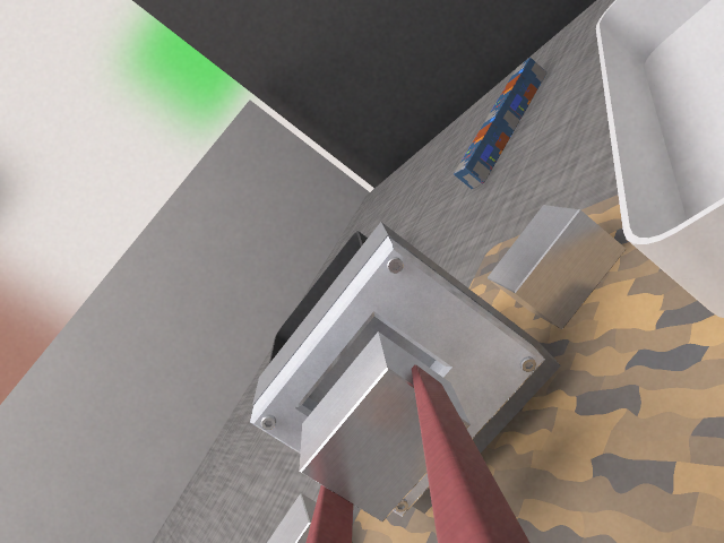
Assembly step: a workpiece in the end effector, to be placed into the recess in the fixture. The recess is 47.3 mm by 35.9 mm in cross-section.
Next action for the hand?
It's lined up and straight, so slide it straight in.

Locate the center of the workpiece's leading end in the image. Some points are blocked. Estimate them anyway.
(376, 402)

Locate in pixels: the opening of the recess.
(373, 387)

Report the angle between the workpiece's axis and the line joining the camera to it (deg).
30°

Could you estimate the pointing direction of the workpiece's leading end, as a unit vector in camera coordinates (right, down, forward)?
[-0.06, -0.29, 0.96]

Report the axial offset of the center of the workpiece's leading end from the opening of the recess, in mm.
12.4 mm

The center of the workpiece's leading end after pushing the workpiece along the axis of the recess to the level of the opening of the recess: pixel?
(373, 386)
